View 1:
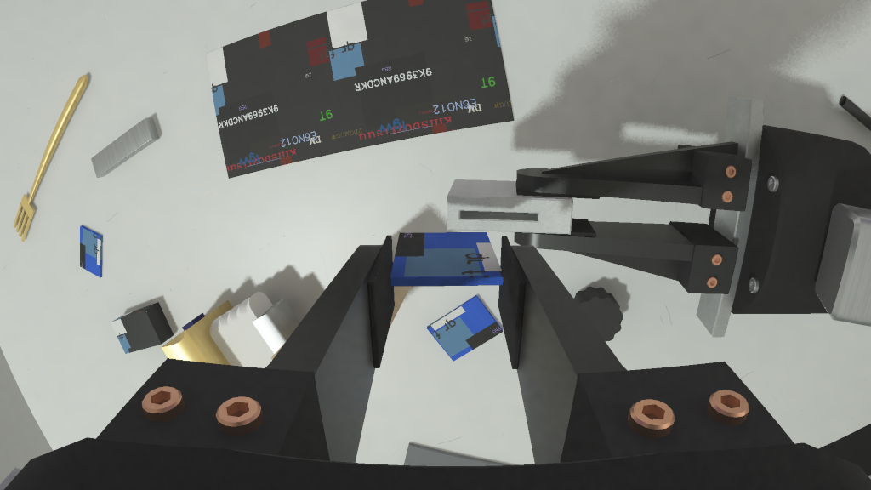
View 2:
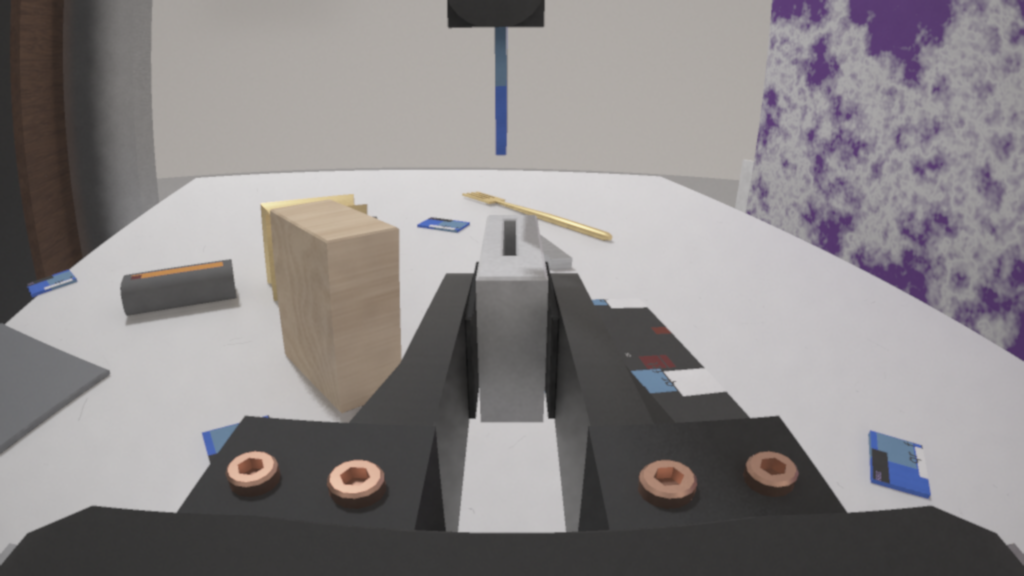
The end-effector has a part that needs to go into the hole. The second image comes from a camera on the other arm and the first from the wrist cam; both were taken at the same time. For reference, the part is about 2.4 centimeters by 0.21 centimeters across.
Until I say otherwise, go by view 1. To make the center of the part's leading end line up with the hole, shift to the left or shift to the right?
right
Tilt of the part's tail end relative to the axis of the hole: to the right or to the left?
right
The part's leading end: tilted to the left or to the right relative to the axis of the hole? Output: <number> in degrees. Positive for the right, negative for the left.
-8
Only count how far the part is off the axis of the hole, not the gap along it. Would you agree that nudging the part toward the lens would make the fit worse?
No
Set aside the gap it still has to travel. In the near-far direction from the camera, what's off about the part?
It's too far from the camera.
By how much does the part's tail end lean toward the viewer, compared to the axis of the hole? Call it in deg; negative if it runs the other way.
1
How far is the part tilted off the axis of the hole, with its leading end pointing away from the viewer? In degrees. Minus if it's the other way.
1
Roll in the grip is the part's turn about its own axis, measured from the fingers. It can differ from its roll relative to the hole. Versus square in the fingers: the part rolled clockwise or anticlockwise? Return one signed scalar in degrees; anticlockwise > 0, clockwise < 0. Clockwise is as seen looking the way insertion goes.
0
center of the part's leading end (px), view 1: [443, 235]
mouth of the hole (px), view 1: [499, 216]
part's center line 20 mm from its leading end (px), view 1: [445, 261]
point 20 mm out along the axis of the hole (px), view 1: [500, 235]
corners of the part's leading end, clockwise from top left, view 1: [399, 232], [486, 231], [486, 239], [399, 239]
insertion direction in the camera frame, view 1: [0.12, -0.32, 0.94]
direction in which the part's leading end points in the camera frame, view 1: [-0.01, -0.32, 0.95]
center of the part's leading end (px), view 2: [502, 140]
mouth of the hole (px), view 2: [509, 235]
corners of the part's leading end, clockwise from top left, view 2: [498, 128], [507, 128], [506, 155], [495, 155]
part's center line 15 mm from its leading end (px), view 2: [501, 71]
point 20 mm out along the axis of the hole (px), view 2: [509, 132]
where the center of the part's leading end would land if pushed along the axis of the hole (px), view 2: [502, 215]
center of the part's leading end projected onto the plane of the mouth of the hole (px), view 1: [448, 219]
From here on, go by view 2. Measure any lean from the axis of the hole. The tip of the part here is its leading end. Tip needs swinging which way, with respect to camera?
Toward the camera.
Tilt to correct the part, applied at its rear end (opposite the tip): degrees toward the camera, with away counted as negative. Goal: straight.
-8°
